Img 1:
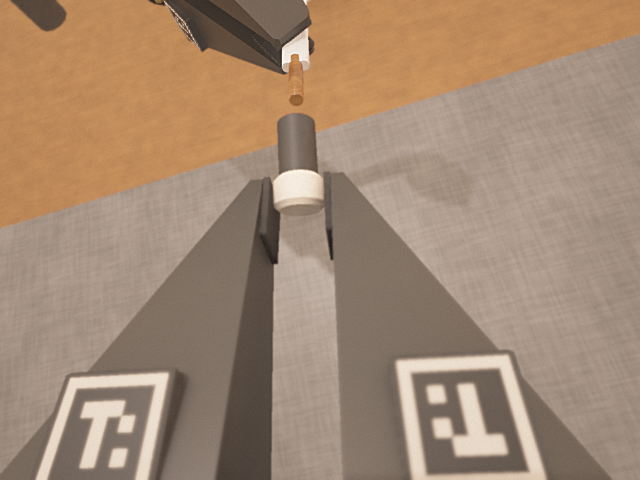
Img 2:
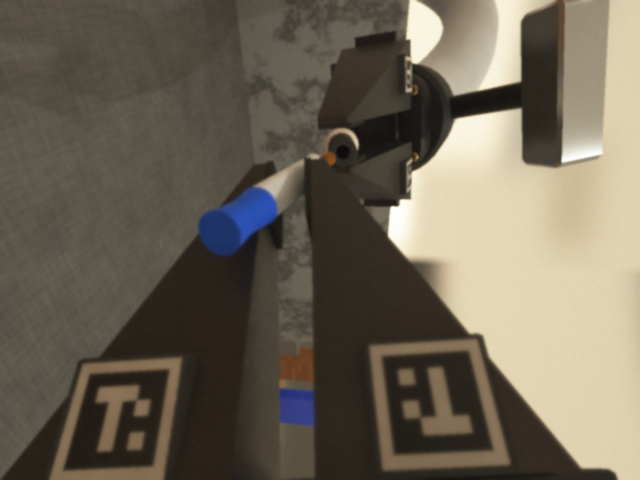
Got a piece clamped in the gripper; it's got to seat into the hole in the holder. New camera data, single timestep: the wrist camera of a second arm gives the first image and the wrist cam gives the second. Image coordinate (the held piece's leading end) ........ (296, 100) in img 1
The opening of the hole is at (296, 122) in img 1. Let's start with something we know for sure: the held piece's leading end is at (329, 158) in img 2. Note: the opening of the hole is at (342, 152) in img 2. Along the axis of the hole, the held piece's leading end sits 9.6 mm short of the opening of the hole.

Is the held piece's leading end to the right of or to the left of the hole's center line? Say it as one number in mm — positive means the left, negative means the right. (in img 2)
+5
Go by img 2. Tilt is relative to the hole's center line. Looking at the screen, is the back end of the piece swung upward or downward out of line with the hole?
downward
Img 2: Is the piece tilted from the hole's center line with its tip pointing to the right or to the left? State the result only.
right
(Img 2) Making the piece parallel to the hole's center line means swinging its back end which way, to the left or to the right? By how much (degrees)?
16° right
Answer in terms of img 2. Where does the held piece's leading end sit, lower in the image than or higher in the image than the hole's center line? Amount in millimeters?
1 mm lower
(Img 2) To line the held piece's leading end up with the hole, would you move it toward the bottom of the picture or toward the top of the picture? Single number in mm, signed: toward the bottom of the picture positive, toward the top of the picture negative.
-1
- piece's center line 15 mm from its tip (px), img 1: (295, 65)
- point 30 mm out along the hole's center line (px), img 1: (291, 25)
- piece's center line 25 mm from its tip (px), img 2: (302, 176)
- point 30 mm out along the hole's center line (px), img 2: (346, 168)
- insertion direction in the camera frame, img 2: [0.02, -0.36, 0.93]
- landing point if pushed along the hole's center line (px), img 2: (329, 154)
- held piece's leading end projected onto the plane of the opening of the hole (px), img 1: (297, 131)
